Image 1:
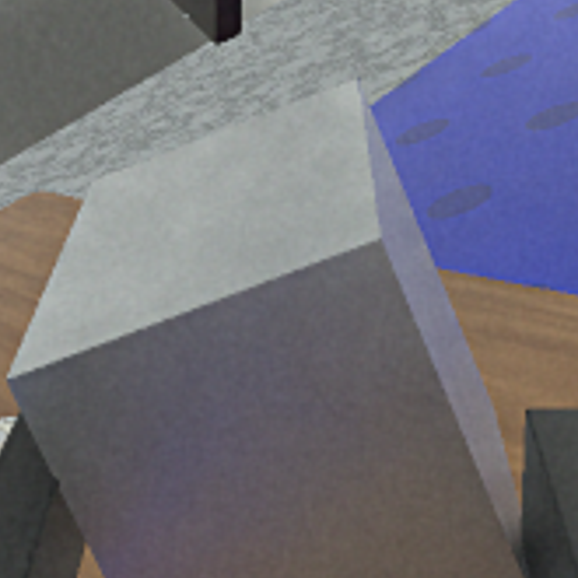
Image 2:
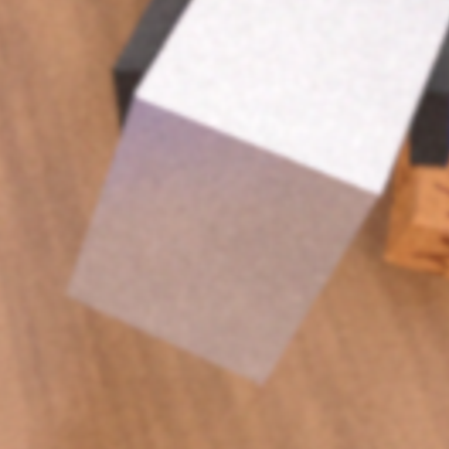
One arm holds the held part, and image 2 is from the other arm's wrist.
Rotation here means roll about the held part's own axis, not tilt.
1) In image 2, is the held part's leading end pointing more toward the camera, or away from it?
toward
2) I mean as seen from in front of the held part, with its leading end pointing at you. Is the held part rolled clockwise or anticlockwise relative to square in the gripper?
clockwise
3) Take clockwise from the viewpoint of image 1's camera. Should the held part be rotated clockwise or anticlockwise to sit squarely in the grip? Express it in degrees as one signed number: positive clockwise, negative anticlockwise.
22
